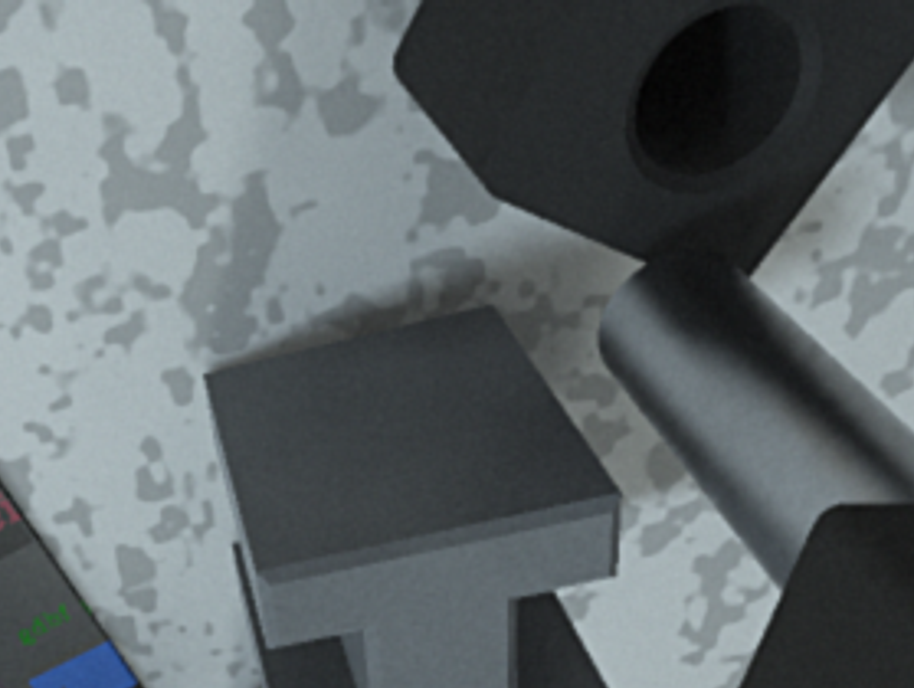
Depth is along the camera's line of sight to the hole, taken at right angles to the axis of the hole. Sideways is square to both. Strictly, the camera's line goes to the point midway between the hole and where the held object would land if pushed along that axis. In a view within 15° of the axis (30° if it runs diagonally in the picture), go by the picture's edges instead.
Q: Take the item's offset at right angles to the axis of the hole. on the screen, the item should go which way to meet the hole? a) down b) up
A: b
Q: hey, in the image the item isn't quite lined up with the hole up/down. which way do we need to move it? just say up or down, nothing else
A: up
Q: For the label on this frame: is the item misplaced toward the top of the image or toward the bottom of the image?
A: Bottom
